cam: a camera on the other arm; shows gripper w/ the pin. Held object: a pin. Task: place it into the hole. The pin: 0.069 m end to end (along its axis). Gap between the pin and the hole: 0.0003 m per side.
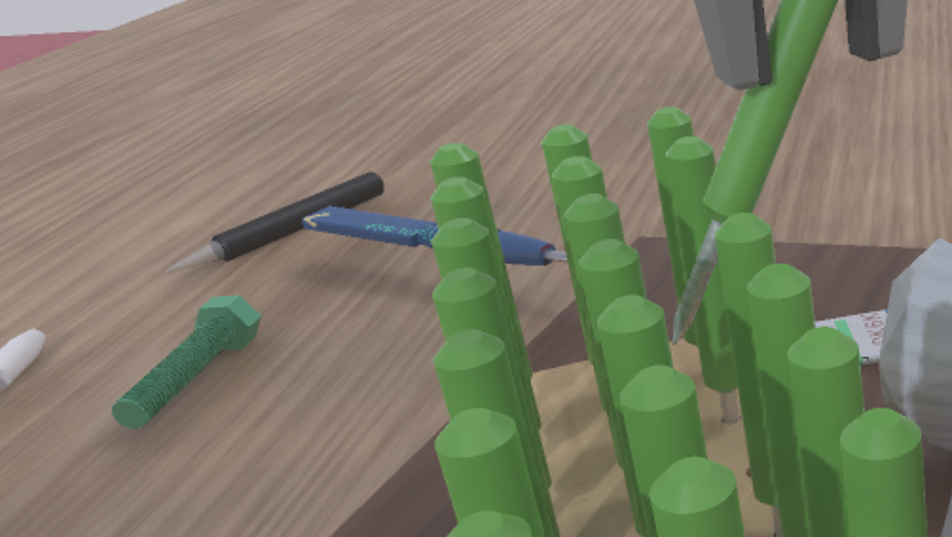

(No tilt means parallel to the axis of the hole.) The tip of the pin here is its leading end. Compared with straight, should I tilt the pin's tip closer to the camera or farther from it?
Farther from the camera.
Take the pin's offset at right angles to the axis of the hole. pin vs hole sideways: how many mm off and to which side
10 mm, left
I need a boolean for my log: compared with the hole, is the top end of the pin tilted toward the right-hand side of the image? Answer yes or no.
yes
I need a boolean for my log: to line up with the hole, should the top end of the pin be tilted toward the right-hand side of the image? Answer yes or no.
no
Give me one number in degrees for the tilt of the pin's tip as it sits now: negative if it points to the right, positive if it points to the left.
+28°
